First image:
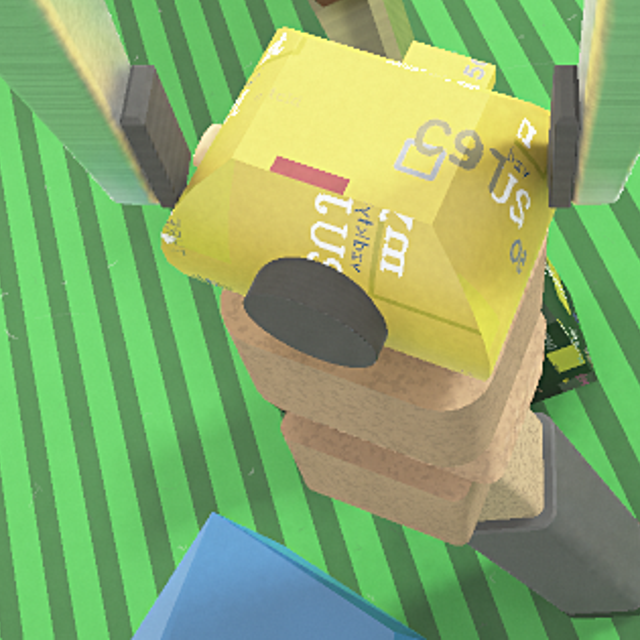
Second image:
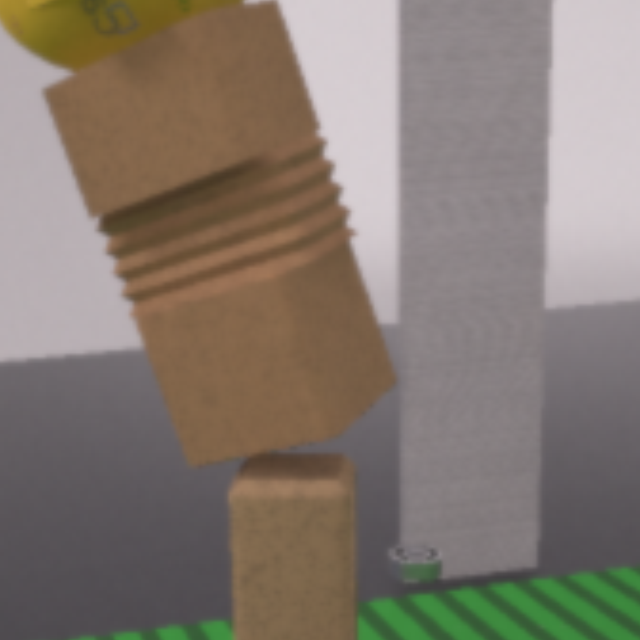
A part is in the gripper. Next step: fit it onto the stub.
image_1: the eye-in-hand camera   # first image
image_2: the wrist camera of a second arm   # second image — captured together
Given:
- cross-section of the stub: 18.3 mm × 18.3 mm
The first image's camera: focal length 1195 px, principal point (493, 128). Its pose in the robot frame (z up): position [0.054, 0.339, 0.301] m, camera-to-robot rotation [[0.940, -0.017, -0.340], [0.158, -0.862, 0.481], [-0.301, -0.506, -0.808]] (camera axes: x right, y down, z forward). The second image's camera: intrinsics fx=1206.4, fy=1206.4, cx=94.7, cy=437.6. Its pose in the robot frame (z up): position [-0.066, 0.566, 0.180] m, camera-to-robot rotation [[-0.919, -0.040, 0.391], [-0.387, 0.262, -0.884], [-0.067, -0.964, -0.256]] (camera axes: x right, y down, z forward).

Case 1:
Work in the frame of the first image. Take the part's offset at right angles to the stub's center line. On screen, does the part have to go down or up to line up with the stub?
Up

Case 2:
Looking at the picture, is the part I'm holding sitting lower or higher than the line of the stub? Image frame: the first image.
lower

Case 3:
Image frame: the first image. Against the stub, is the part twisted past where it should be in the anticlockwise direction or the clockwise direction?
clockwise

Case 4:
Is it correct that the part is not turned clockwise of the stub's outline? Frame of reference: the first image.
No

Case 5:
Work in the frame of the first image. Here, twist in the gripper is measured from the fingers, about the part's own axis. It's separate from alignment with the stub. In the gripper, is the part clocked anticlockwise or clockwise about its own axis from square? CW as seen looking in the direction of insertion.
Clockwise
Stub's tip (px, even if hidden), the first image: (428, 407)
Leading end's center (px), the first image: (416, 434)
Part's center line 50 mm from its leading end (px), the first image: (394, 303)
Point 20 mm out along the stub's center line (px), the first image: (381, 364)
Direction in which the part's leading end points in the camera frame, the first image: [0.00, 0.53, 0.85]
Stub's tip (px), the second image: (293, 465)
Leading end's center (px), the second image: (294, 424)
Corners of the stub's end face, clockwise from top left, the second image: (252, 453), (342, 453), (339, 479), (241, 479)
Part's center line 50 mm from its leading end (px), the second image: (185, 119)
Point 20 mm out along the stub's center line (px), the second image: (290, 338)
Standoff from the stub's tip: 5.1 mm
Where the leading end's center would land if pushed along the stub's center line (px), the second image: (295, 455)
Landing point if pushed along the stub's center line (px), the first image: (428, 444)

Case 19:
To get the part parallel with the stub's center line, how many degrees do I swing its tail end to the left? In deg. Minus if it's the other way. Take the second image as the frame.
-17.5

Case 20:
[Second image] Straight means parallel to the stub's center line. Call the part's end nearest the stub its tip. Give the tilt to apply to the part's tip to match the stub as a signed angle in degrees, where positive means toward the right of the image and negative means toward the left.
-17.5°
